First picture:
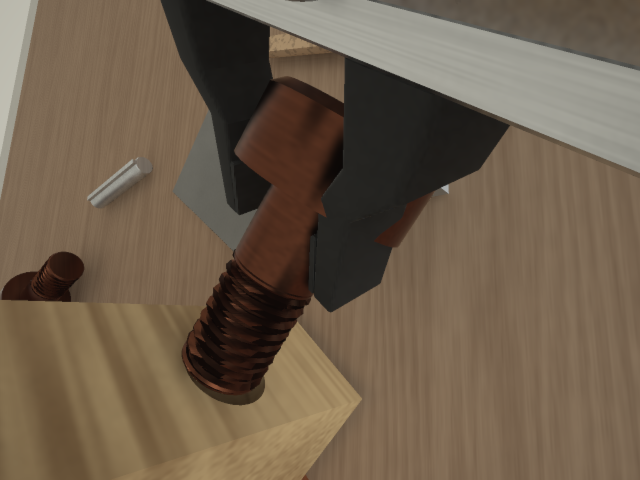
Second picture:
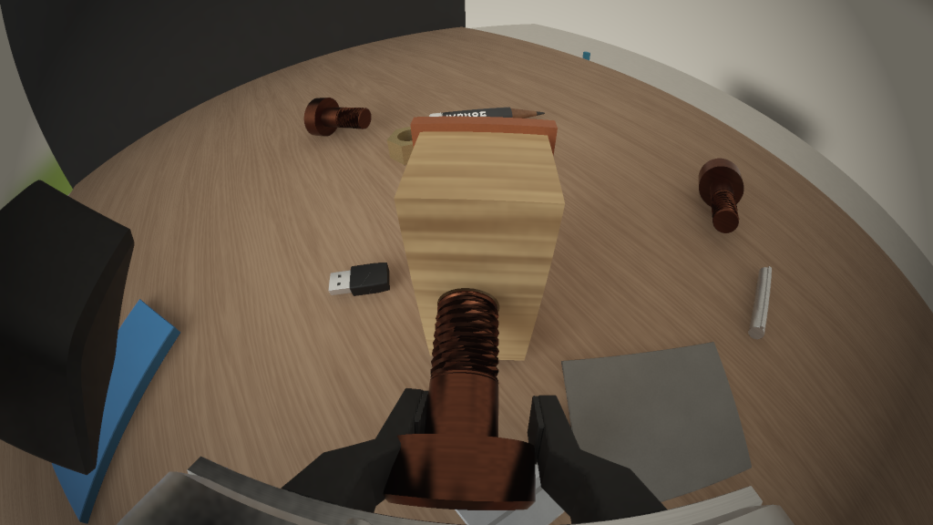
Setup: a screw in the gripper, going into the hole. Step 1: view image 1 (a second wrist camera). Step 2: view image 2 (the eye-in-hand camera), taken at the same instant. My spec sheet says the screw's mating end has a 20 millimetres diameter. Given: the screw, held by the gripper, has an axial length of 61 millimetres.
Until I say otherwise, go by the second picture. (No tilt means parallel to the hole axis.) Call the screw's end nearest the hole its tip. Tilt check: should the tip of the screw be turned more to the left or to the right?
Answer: right
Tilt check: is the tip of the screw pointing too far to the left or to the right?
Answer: left
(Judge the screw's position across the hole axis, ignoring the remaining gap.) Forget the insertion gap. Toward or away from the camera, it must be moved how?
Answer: Away from the camera
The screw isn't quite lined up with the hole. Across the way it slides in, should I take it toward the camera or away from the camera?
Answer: away
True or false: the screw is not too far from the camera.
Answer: True
